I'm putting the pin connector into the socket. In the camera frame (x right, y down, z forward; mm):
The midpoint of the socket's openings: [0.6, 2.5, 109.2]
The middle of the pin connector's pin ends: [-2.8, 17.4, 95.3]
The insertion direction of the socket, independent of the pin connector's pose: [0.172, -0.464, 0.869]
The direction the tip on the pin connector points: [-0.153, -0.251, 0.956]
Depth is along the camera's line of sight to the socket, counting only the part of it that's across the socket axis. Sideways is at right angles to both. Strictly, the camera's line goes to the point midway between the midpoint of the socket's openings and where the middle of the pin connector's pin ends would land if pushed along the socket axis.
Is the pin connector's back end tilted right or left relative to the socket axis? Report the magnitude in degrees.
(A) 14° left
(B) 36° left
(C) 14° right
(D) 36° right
C
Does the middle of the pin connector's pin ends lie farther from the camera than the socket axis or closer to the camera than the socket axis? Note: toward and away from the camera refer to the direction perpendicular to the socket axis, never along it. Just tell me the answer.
farther
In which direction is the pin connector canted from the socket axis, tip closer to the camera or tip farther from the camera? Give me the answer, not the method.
farther
